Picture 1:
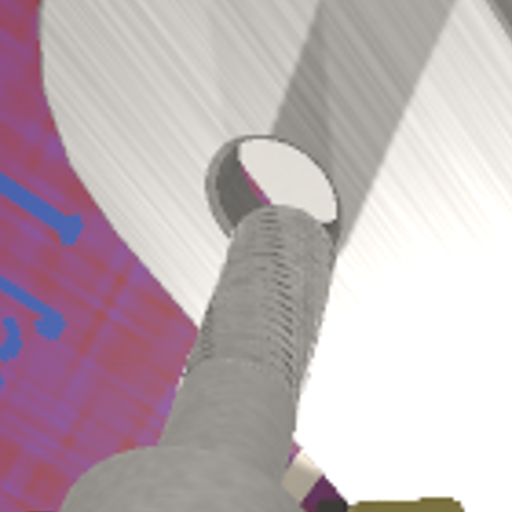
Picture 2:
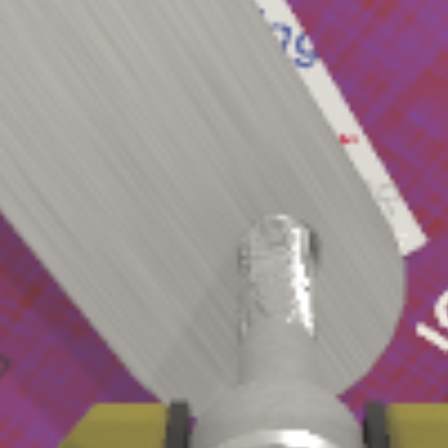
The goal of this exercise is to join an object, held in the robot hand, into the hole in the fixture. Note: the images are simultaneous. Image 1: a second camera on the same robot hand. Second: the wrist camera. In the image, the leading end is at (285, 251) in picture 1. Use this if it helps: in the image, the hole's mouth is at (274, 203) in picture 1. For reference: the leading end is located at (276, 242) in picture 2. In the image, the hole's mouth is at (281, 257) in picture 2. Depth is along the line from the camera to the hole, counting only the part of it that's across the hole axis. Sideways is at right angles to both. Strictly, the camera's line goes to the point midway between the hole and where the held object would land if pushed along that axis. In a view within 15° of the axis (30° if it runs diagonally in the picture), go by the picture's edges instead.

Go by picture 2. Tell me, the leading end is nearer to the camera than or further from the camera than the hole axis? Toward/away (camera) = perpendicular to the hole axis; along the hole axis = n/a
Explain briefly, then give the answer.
Picture 2: leading end at (276, 242), hole at (281, 257)
Picture 1: leading end at (285, 251), hole at (274, 203)
Let g be the gap along the axis, d the offset away from picture 2's camera, and s the offset to the right in picture 2
s ≈ 0.2 mm
In picture 2 it looks -1.9 mm out along the axis: 0.49 g + 0.87 d = -1.9
In picture 1 it looks 2.4 mm out along the axis: 0.54 g - 0.42 d + 0.73 s = 2.4
Solving: g = 1.7 mm, d = -3.2 mm
Answer: nearer
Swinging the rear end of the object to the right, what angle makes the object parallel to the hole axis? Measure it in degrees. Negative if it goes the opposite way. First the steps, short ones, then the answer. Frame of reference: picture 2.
Leading end at (276, 242)
30 mm back along its center line: (276, 389)
If it were straight, that would be at (331, 383)
The difference has a component of 52.9 px to the left
At about 10.56 px/mm, that's 52.9 / 10.56 = 5.0 mm
Its rear end leans asin(5.0 / 30) = 10° that way, so its leading end points to the right
Answer: 10
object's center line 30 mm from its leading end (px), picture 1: (220, 467)
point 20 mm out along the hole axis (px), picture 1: (181, 334)
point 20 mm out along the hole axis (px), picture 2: (314, 344)
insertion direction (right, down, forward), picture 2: [-0.17, -0.41, 0.89]
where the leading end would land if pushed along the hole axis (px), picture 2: (274, 235)
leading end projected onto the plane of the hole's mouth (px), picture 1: (292, 240)
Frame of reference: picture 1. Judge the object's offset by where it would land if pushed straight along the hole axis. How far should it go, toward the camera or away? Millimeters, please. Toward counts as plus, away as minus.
+1.8 mm
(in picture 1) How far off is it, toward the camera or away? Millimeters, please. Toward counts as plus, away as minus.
-1.8 mm
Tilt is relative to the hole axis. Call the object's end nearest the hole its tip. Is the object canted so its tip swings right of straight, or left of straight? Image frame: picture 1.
Left
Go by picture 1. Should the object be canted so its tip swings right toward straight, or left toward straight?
Right
